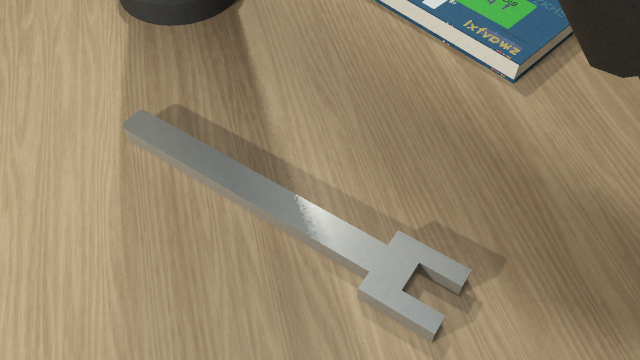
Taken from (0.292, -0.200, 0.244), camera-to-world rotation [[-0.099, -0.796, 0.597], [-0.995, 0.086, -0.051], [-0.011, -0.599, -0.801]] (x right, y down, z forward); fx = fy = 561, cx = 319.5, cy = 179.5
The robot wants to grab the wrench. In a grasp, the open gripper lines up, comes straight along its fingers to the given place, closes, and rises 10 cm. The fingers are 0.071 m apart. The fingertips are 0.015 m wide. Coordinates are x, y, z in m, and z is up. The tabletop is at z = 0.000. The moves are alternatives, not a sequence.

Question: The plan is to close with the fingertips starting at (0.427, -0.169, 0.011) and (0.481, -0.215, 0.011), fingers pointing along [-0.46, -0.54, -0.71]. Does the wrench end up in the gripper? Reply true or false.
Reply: true

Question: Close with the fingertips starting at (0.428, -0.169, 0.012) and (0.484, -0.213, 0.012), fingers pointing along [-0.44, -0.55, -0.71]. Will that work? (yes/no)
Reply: yes

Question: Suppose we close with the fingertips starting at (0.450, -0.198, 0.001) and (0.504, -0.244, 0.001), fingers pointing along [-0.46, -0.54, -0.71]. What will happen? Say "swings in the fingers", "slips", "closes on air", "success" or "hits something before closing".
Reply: hits something before closing

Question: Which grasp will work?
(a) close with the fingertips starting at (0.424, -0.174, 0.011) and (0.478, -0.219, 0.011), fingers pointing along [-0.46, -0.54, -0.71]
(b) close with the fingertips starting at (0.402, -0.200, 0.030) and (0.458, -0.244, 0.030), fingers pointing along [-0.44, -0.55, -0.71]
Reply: (a)

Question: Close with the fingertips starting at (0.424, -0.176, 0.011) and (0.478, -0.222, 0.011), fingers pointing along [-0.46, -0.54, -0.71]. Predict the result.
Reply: It's held firmly, and lifts cleanly.
